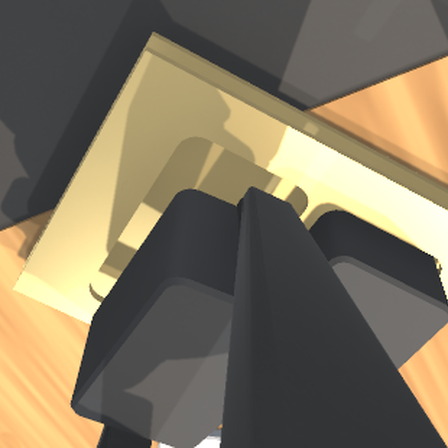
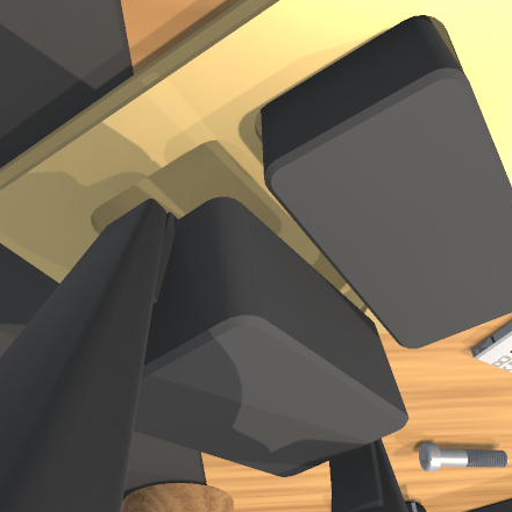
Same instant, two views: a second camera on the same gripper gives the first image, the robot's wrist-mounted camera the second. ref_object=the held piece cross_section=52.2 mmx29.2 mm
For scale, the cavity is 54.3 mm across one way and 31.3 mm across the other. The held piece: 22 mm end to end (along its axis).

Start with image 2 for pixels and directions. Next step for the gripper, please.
Tilt the held piece's back end 8° left and 4° closer to the camera, pivoting on its leading end. Shift the held piece 1.2 mm left. Then slide it straight in.
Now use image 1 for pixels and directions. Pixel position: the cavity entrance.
(192, 248)
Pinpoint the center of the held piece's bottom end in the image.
(192, 281)
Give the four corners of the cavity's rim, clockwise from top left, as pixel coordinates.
(188, 129), (317, 196), (195, 346), (83, 294)
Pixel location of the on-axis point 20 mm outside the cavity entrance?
(182, 313)
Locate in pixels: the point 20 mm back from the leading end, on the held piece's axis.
(183, 366)
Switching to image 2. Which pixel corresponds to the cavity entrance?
(243, 269)
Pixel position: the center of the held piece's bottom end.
(250, 306)
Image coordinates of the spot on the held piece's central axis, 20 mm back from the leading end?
(269, 406)
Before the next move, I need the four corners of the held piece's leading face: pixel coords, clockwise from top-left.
(86, 281), (223, 191), (373, 324), (267, 378)
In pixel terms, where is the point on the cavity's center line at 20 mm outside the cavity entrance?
(244, 354)
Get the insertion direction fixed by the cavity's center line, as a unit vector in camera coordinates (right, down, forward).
[-0.07, -0.71, 0.70]
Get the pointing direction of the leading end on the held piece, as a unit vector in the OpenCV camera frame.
[-0.20, -0.75, 0.63]
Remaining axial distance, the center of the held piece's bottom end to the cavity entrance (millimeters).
9.8 mm
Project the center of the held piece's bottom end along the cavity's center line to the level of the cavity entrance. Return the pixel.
(249, 267)
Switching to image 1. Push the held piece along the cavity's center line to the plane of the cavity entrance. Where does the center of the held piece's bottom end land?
(196, 251)
